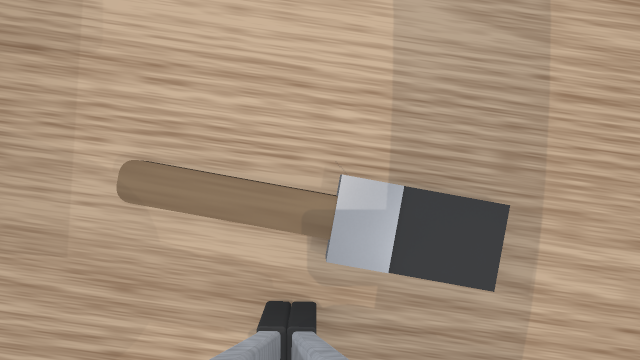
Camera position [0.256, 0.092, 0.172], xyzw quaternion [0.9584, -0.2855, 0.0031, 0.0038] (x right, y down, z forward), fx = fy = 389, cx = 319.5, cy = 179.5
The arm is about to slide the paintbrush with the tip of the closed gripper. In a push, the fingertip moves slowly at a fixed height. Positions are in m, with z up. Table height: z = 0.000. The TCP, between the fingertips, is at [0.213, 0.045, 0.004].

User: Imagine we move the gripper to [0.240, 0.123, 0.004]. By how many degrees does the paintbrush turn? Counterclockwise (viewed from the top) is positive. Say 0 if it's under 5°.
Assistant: -30
